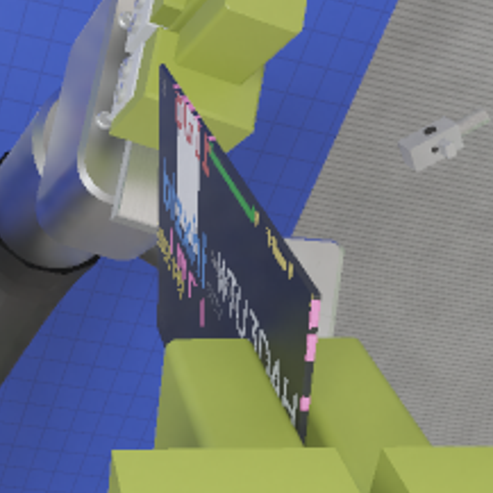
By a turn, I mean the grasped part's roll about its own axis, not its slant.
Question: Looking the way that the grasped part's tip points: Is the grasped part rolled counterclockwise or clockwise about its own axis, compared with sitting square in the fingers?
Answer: counterclockwise

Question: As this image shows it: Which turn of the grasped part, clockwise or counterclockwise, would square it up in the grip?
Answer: clockwise
